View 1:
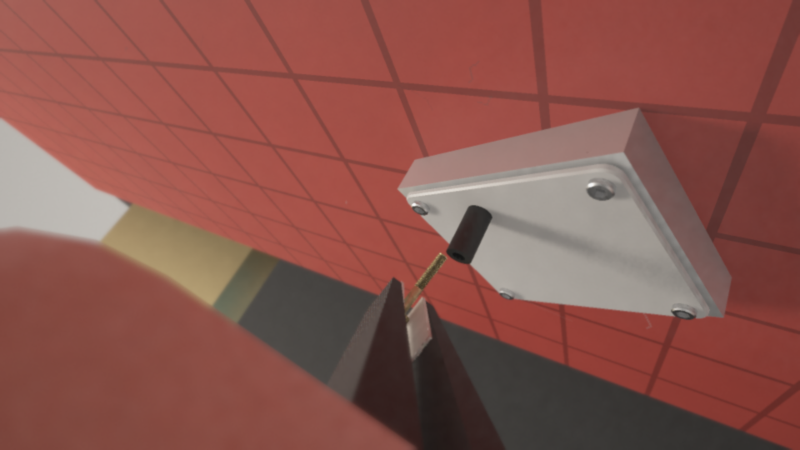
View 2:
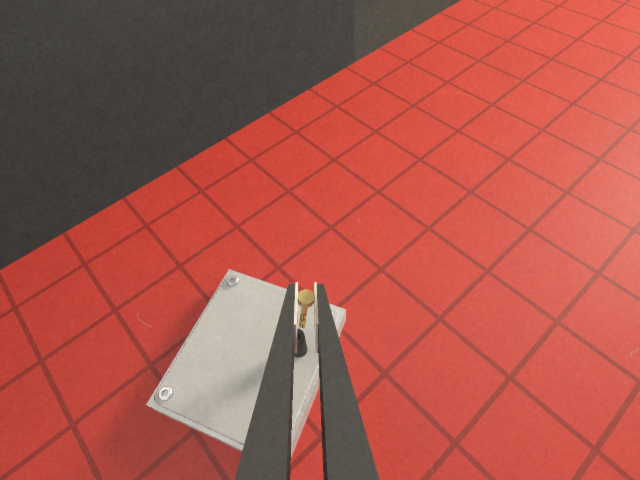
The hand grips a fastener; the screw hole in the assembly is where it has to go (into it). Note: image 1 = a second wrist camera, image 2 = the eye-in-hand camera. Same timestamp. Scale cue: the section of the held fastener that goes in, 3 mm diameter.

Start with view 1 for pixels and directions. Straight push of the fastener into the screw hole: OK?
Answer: Not yet. Swing the fastener's tail end 10 degrees right and 3 degrees to the near side, pivoting on its tip. Shift the fastener 4.2 mm right and 4.0 mm to the near side. Then slide it straight in.
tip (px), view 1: [443, 256]
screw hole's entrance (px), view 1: [458, 256]
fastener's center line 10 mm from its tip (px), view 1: [423, 281]
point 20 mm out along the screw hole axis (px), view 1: [429, 316]
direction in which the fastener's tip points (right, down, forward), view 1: [0.60, -0.73, 0.33]
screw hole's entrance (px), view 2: [295, 336]
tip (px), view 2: [302, 325]
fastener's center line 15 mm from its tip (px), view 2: [304, 308]
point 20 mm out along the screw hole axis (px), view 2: [290, 318]
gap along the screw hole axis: 0.4 mm
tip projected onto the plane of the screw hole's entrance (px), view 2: [302, 326]
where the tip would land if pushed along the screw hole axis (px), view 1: [443, 255]

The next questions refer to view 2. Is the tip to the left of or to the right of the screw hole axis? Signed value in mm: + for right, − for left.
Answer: 4.0

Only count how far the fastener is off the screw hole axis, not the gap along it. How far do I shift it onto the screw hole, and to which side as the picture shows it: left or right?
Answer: 4.0 mm to the left

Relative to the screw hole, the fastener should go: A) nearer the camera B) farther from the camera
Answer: A

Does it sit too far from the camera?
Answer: Yes.
